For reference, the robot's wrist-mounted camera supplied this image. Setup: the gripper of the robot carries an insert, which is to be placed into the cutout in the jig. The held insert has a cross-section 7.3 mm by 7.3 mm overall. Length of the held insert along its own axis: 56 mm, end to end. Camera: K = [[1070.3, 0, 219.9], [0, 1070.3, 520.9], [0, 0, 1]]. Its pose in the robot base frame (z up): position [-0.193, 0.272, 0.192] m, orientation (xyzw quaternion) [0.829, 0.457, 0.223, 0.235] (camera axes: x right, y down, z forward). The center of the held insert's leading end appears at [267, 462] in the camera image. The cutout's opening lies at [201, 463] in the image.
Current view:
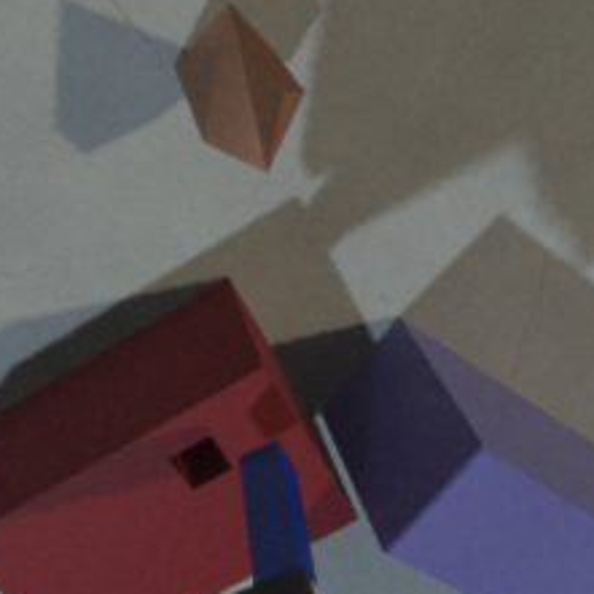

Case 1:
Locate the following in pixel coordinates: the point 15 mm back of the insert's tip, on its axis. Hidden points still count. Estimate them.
[276, 520]
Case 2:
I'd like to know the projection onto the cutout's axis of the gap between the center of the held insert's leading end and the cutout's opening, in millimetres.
9
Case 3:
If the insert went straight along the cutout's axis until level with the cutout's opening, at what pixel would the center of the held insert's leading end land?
[257, 435]
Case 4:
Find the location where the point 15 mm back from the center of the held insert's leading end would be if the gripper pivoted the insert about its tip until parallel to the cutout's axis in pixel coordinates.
[285, 515]
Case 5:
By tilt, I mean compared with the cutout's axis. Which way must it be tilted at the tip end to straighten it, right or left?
left
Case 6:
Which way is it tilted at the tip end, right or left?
right
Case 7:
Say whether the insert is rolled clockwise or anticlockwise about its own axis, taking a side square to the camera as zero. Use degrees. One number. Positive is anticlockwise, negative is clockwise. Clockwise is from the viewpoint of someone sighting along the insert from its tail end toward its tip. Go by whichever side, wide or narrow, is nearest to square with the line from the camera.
+20.1
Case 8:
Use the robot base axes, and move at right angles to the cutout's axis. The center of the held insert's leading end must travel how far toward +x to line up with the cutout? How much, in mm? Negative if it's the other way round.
-1
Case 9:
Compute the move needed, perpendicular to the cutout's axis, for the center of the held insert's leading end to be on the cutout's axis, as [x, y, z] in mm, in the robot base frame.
[-0.6, -11.2, 0.0]
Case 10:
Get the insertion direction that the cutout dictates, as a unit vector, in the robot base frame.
[0.00, 0.00, -1.00]
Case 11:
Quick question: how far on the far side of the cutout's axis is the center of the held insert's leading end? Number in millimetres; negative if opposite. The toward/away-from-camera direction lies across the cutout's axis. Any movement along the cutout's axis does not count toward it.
-2
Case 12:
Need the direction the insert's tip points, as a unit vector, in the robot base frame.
[0.00, 0.11, -0.99]
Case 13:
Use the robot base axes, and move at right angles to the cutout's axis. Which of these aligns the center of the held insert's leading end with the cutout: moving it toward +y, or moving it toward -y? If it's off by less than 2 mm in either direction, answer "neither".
-y
